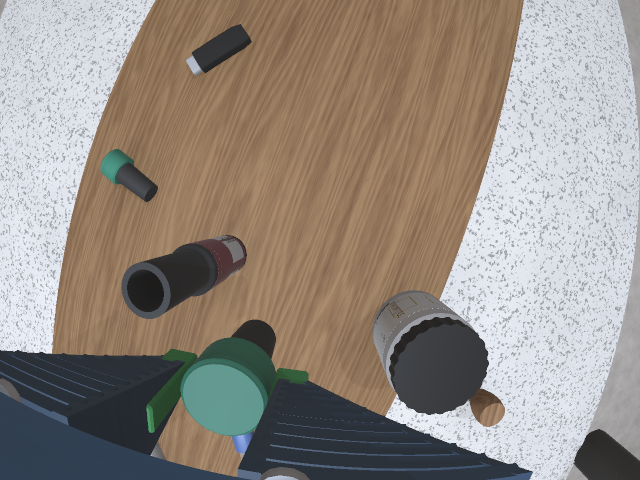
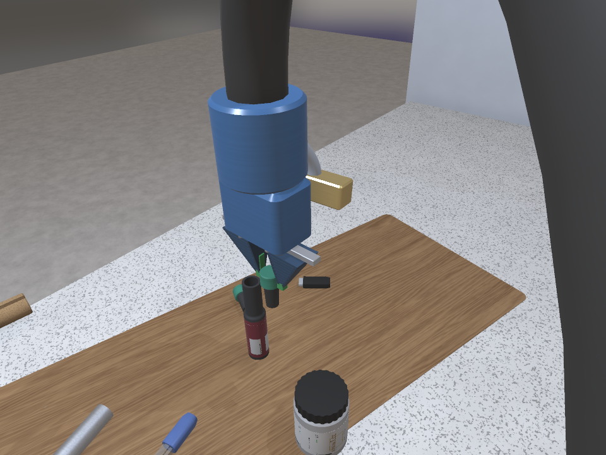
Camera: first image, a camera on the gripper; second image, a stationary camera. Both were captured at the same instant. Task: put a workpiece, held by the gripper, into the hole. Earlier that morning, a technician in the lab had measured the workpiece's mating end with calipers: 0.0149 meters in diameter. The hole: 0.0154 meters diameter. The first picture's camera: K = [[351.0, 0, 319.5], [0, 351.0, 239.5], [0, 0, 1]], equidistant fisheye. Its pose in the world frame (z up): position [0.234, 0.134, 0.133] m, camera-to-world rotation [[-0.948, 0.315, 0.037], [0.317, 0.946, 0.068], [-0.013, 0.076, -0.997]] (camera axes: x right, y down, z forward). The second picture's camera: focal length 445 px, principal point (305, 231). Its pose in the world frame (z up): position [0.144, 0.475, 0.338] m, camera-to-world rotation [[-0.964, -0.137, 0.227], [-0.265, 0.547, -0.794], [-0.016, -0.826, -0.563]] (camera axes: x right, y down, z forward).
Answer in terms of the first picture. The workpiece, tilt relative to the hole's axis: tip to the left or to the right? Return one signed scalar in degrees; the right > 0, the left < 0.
0.0
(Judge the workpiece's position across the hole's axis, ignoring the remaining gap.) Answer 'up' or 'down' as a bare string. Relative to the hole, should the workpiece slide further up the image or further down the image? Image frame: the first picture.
up
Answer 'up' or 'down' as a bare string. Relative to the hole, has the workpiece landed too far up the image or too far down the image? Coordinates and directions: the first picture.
down
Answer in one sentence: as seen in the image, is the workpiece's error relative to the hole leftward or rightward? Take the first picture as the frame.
Its error is rightward.
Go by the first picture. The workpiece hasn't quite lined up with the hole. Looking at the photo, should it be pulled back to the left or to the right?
It should be pulled back to the left.
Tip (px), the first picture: (256, 338)
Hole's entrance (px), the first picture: (145, 291)
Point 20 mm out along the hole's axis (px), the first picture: (114, 304)
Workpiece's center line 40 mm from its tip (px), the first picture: (224, 396)
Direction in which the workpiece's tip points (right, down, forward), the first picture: [0.01, -0.08, 1.00]
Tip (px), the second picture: (272, 303)
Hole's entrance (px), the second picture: (251, 281)
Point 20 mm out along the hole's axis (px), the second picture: (249, 267)
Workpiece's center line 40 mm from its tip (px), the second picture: (270, 273)
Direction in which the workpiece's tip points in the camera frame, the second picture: [0.02, 0.83, 0.56]
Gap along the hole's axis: 0.1 mm
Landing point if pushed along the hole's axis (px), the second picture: (272, 303)
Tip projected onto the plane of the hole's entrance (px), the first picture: (256, 338)
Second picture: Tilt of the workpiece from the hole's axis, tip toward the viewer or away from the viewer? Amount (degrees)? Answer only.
0.0°
